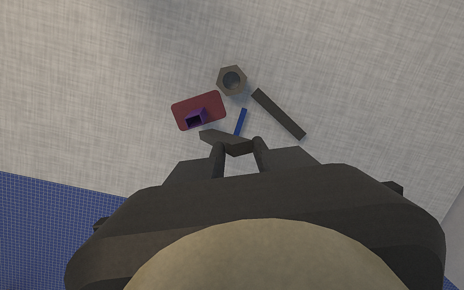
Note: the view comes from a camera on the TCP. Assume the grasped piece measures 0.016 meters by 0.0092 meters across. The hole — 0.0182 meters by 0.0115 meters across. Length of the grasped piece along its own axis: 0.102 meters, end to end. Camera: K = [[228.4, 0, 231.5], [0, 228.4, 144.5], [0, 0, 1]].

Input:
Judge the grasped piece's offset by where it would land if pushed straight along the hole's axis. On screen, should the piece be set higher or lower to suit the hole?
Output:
higher
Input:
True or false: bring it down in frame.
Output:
False
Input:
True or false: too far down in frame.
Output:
True
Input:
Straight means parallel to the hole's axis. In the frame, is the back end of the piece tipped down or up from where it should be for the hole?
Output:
up
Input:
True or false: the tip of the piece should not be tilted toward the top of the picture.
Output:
False
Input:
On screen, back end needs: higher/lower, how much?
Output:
Lower, 7°
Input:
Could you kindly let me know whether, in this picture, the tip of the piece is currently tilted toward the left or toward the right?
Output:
The tip is tilted toward the left.
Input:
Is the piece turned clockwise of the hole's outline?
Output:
Yes.
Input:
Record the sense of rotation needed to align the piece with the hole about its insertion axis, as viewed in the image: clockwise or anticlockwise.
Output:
anticlockwise
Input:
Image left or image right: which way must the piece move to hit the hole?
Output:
Image left
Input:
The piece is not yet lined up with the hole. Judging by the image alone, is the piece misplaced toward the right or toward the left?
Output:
Toward the right
